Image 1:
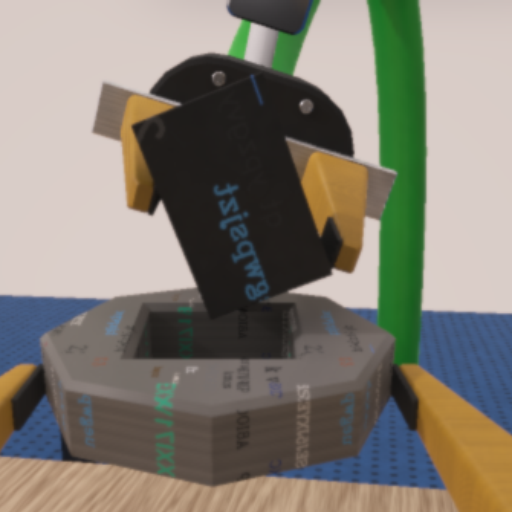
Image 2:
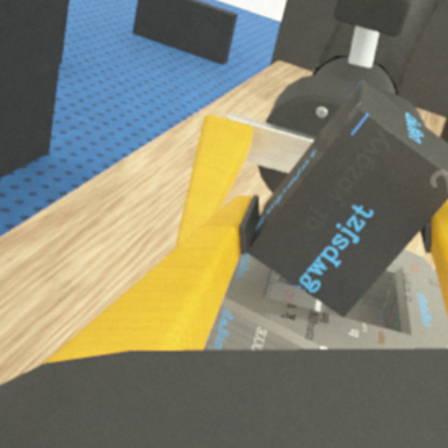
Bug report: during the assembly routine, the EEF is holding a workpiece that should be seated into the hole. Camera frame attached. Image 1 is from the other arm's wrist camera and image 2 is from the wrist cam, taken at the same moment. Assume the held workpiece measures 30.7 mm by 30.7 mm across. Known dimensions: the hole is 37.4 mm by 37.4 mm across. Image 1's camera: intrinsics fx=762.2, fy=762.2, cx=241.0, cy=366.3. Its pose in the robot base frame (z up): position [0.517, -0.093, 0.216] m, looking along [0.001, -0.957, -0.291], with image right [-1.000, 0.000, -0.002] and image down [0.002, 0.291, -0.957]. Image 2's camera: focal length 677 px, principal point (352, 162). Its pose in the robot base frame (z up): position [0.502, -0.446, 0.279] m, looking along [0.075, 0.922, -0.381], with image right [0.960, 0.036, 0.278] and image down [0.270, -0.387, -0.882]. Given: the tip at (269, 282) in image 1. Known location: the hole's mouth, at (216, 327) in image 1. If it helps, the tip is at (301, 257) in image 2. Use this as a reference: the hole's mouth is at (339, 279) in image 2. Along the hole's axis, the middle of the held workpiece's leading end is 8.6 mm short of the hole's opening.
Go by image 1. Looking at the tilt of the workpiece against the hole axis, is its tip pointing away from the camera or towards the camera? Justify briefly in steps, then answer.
If it were straight, the workpiece would be seen about 74° from end-on
It's seen about 77° from end-on
Its back end leans 77 - 74 = 3° away from the camera, so its tip points towards the camera
So: Towards
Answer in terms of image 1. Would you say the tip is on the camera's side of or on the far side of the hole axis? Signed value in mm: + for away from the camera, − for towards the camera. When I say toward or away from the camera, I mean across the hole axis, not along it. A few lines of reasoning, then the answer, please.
Image 1: tip at (269, 282), hole at (216, 327)
Image 2: tip at (301, 257), hole at (339, 279)
Let g be the gap along the axis, d the offset away from image 1's camera, and s the offset to the right in image 1
s ≈ 13.2 mm
In image 1 it looks 11.3 mm out along the axis: 0.94 g + 0.33 d - 0.01 s = 11.3
In image 2 it looks 2.5 mm out along the axis: 0.89 g - 0.45 d - 0.05 s = 2.5
Solving: g = 8.6 mm, d = 10.1 mm
So: 10.1
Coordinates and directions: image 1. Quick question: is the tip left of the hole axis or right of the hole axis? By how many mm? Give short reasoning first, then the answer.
Tip at (269, 282), hole at (216, 327)
Gap along the axis ≈ 8.6 mm
Pushed straight in, it lands at (269, 314)
Its miss has a component of 52.3 px right
Scale that way ≈ 3.97 px/mm
Offset = 52.3 / 3.97 = 13.2 mm
So: Right, 13.2 mm
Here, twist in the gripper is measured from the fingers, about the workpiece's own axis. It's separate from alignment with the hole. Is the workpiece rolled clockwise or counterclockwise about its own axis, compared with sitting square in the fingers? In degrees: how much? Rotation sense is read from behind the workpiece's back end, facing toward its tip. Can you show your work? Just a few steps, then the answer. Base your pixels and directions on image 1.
Across its tip, its midline runs from (213, 303) to (326, 261)
Square in the fingers, that would run from (213, 303) to (326, 260)
So it's rolled about 2° clockwise
So: Clockwise, 2°
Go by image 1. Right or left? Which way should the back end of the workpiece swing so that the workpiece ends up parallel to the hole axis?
Right
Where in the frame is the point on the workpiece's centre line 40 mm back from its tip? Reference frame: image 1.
(211, 128)
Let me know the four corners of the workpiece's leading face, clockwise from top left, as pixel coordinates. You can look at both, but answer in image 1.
(215, 288), (321, 249), (333, 275), (210, 320)
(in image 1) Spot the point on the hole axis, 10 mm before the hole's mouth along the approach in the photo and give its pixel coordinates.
(216, 288)
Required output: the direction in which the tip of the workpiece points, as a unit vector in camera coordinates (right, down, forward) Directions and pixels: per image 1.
[0.36, 0.88, 0.32]
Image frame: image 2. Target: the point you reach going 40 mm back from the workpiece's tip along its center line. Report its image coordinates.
(390, 149)
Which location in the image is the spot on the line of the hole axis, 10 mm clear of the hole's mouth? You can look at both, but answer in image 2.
(349, 250)
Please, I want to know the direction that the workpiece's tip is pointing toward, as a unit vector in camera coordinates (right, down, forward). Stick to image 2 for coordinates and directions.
[-0.60, 0.74, 0.29]
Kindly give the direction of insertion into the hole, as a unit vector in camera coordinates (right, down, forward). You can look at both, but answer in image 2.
[-0.28, 0.91, 0.29]
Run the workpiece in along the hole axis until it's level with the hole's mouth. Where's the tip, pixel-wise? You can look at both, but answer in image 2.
(293, 284)
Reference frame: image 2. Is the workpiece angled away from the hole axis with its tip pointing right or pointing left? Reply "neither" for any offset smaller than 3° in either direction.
Left
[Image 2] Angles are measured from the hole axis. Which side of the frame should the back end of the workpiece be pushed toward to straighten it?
Left
